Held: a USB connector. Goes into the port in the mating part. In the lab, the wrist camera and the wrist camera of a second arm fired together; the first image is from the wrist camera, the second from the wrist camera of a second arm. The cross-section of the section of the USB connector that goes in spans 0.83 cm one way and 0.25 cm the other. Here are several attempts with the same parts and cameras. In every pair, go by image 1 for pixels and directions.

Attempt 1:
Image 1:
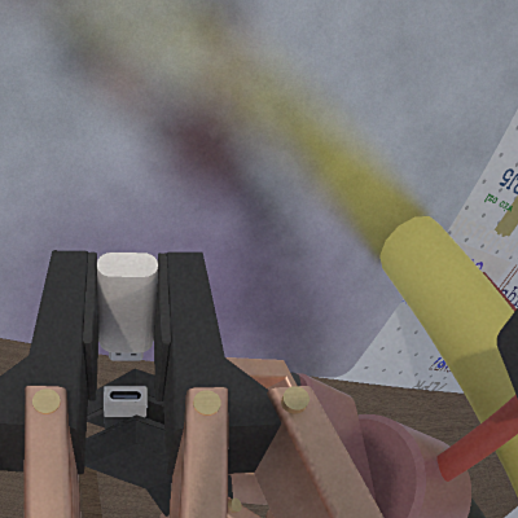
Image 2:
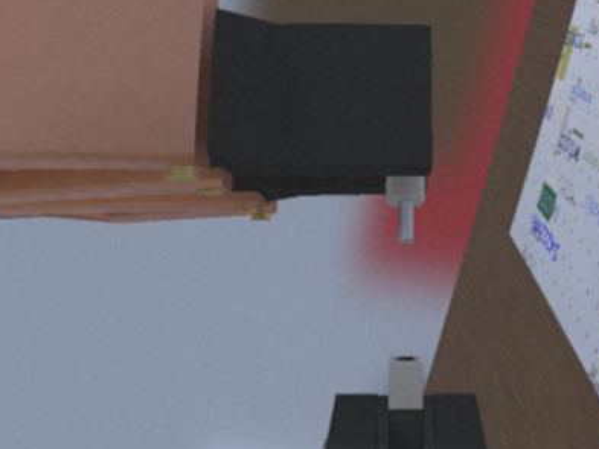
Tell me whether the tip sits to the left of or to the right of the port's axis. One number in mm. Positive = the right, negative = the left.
0

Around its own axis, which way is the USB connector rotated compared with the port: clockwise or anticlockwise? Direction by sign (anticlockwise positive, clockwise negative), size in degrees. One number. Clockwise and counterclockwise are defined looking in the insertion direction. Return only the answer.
0

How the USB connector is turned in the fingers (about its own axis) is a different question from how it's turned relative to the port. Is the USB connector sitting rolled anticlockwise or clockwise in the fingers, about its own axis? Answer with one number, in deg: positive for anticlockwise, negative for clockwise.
0

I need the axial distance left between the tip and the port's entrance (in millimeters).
21 mm

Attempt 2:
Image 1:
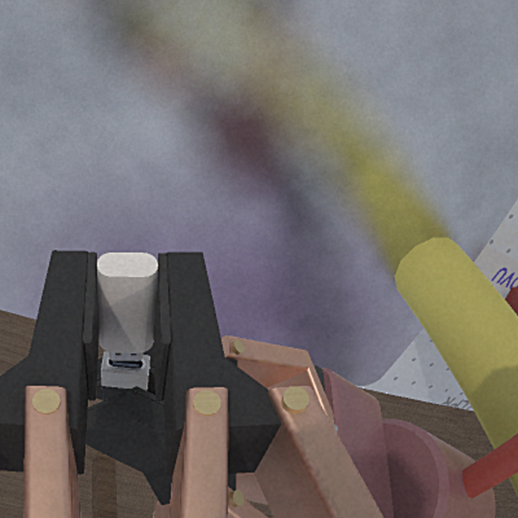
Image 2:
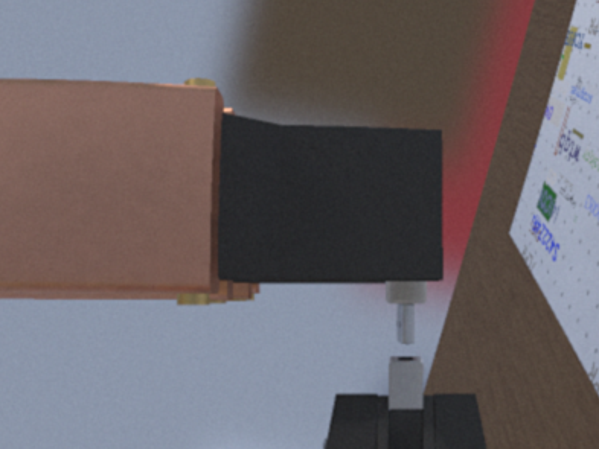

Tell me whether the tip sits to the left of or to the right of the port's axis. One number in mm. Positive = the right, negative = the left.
0

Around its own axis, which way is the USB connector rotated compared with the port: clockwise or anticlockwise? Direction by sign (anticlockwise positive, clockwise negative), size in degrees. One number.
6

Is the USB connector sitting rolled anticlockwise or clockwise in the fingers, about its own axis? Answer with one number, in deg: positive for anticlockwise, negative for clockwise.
0

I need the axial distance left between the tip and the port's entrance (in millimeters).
3 mm

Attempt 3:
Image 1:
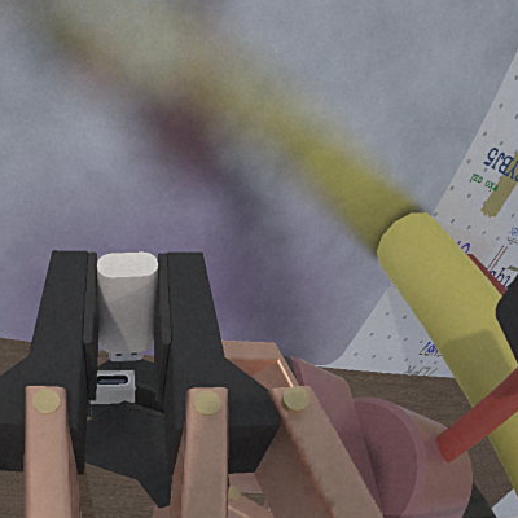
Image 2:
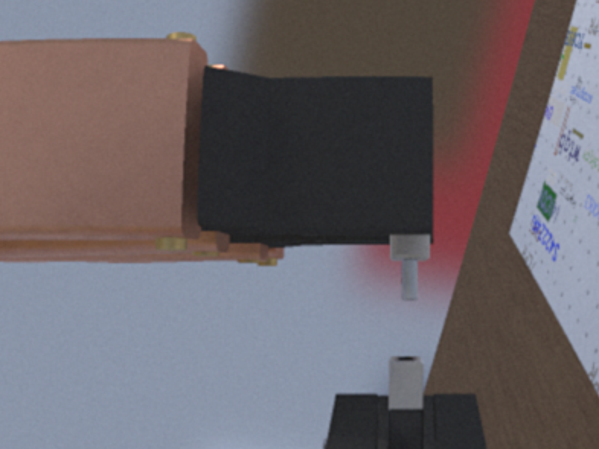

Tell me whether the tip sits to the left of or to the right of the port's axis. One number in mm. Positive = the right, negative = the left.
4

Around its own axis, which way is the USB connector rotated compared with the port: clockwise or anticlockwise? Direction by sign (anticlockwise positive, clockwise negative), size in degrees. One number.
2

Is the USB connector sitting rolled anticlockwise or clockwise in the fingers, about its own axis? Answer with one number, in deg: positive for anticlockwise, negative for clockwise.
4

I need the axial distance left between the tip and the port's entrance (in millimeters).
10 mm

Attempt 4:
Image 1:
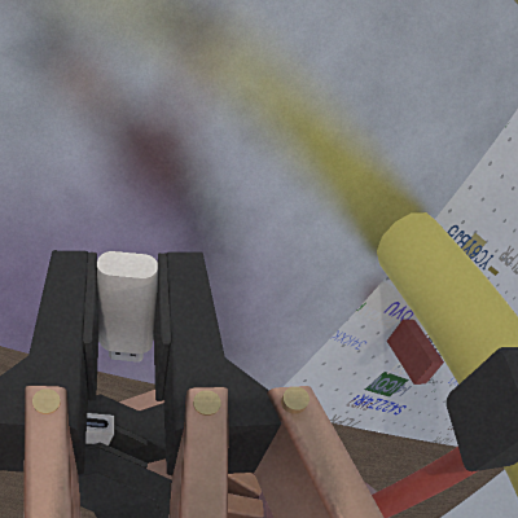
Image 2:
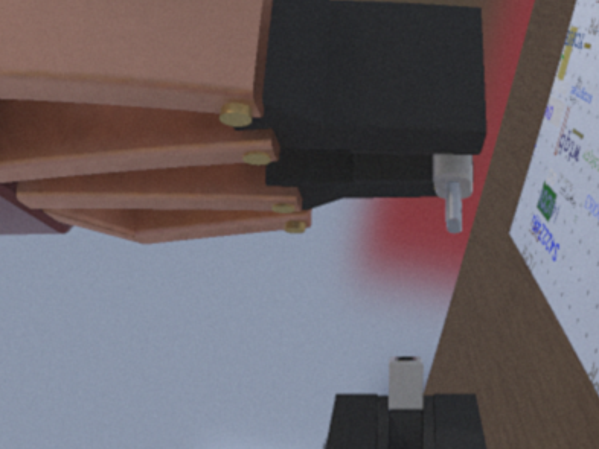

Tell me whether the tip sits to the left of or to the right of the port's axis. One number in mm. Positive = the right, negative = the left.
2

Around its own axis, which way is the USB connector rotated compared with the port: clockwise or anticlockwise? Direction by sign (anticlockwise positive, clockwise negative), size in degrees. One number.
-6

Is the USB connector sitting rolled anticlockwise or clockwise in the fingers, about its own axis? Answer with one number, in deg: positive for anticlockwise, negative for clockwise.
-6

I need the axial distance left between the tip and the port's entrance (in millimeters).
23 mm

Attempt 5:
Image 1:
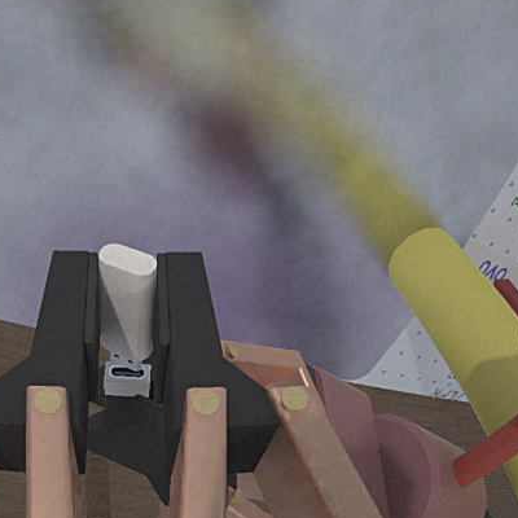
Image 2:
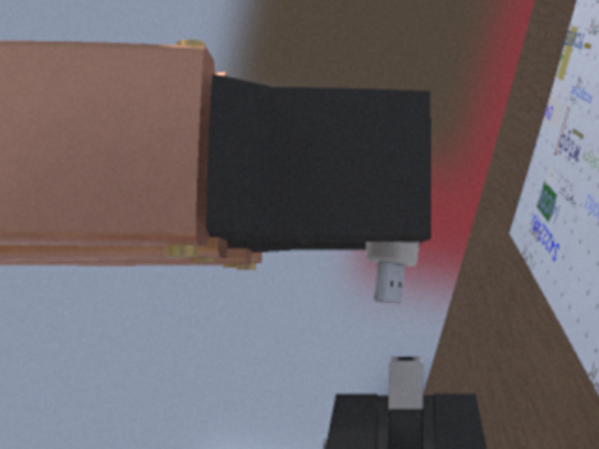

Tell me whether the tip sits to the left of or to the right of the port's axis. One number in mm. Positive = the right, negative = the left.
-1

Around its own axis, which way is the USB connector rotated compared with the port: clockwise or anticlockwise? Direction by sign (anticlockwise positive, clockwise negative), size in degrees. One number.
-23

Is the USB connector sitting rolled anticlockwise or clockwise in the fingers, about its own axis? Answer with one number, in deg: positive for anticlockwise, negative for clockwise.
-27

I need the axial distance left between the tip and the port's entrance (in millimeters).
10 mm
